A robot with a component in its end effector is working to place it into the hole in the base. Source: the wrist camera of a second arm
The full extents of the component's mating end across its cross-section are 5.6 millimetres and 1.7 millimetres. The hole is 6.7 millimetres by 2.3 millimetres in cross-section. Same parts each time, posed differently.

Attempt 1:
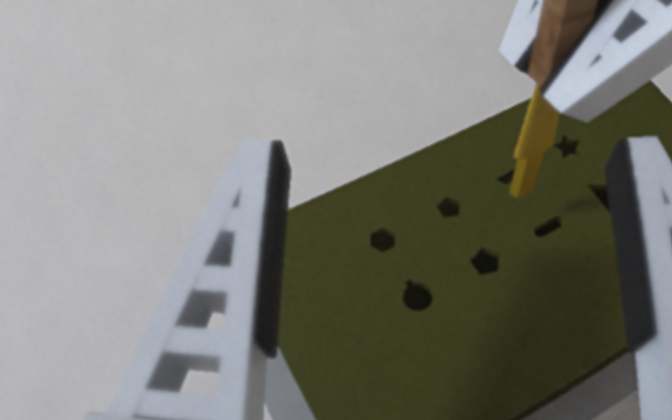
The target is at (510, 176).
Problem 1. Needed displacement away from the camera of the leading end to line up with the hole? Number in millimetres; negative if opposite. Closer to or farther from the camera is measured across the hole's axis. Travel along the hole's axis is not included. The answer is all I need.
+8.6
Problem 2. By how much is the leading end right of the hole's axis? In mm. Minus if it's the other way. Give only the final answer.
+3.1

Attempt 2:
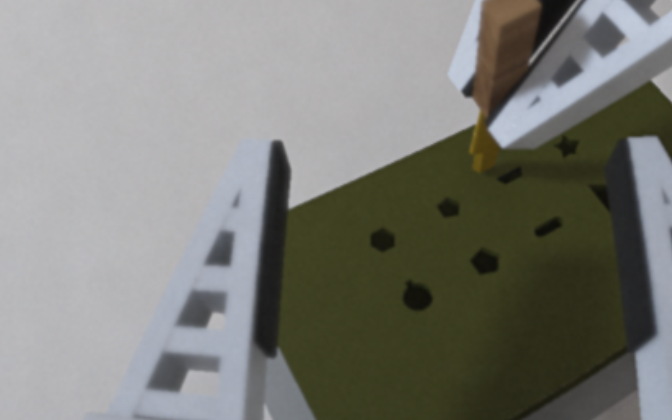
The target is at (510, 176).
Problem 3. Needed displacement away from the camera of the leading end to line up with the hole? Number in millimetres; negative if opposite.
-0.3
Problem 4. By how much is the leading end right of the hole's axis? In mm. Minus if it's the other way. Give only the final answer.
-5.8
